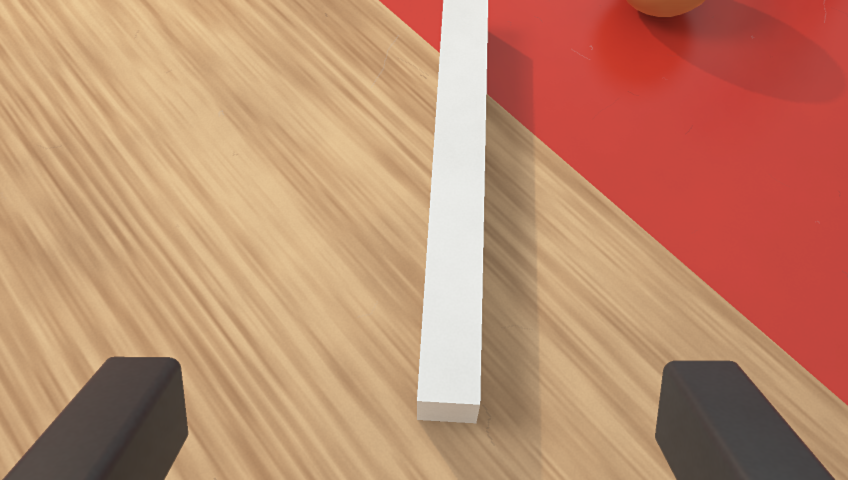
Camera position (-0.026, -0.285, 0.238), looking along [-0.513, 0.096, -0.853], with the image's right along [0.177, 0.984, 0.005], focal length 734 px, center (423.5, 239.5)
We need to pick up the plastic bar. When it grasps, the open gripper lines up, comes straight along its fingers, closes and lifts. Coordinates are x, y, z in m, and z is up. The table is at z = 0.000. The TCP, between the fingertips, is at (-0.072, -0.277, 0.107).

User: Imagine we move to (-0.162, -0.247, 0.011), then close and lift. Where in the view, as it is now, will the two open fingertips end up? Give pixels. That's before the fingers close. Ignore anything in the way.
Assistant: (340, 235) and (579, 237)

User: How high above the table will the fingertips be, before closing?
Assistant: 0.011 m

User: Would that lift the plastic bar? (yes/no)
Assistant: yes
